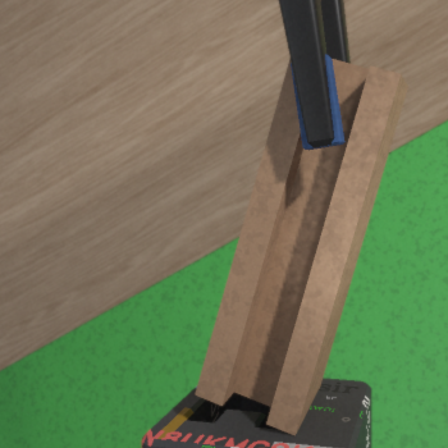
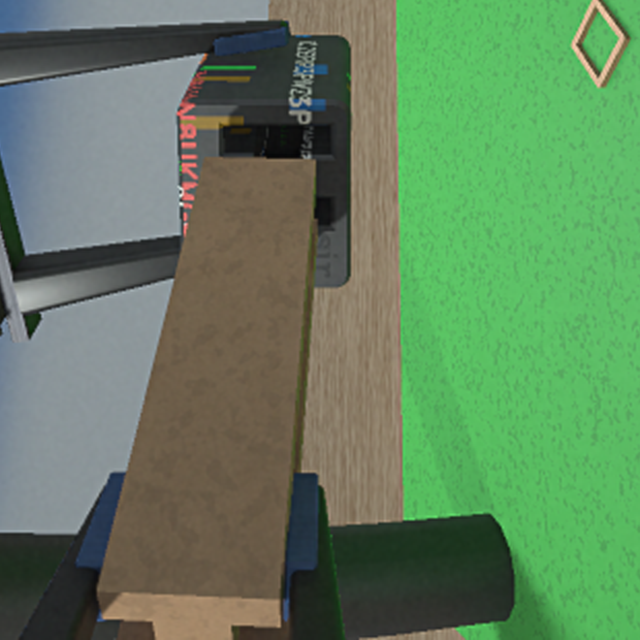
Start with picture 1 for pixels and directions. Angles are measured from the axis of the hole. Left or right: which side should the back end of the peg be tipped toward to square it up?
Left

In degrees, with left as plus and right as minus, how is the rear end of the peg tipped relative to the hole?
-15°

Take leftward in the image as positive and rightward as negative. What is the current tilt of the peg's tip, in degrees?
15°

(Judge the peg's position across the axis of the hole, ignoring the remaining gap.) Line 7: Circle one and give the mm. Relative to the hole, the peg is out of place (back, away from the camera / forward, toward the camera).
Forward, toward the camera, 5 mm

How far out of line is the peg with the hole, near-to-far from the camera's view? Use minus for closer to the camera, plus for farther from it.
-5 mm

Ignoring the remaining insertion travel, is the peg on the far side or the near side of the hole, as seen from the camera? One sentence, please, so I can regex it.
It is on the near side.

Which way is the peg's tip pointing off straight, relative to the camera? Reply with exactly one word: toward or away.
away

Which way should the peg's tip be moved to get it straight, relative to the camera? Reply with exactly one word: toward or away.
toward

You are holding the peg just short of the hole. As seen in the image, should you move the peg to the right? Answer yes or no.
No

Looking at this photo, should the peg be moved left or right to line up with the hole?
It should be moved left.
